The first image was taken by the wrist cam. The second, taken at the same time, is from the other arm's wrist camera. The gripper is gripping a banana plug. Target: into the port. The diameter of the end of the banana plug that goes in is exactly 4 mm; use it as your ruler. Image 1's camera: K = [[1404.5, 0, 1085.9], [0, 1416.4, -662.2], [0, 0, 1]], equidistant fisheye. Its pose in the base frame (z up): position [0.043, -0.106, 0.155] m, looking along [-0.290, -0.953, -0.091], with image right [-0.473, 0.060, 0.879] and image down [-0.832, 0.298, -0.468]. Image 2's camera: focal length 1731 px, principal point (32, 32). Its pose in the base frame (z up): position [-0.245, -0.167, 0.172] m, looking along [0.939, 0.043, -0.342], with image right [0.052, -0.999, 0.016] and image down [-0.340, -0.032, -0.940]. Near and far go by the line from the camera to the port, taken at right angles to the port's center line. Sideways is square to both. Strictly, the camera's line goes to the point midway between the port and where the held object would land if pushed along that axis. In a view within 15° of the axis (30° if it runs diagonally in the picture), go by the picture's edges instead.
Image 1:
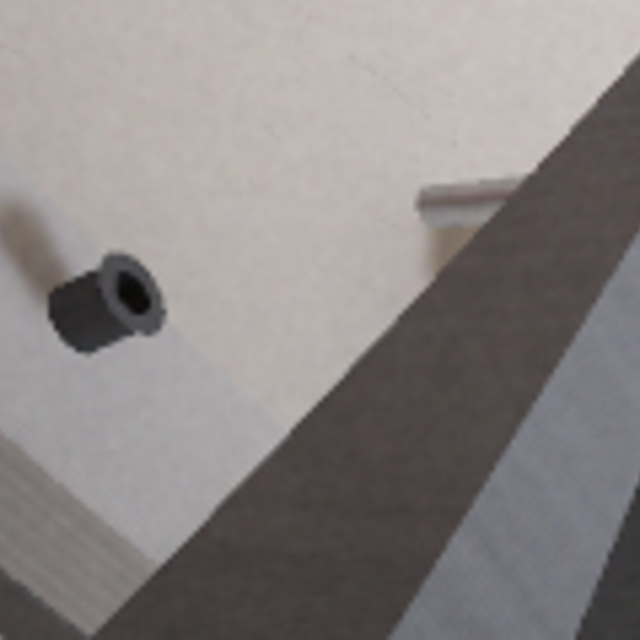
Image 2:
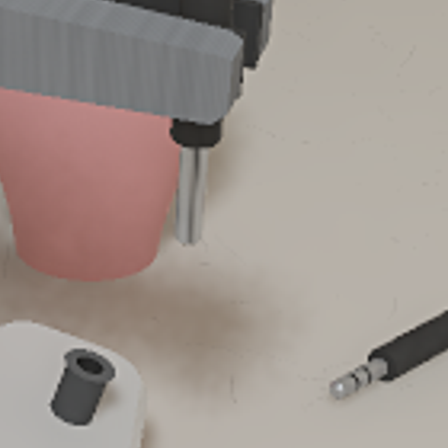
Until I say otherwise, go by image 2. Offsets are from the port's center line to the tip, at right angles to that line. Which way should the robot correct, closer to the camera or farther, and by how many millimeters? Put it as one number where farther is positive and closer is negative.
+7.3 mm
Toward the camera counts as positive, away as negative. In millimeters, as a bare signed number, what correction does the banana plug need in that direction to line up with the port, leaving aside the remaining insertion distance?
-7.3
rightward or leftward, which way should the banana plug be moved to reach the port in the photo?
leftward
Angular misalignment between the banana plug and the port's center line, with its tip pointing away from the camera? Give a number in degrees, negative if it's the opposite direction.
+12
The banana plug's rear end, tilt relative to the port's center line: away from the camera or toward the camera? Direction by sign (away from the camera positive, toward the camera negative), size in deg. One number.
-12
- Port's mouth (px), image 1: (132, 293)
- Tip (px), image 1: (424, 207)
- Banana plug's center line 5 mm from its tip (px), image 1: (468, 203)
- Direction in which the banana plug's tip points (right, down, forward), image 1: [-0.95, 0.31, 0.03]
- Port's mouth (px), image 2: (90, 365)
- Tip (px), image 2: (187, 239)
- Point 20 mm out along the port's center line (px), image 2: (133, 257)
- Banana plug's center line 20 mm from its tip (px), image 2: (196, 122)
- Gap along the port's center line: 29.9 mm
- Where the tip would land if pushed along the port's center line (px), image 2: (118, 405)
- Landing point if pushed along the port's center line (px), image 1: (203, 313)
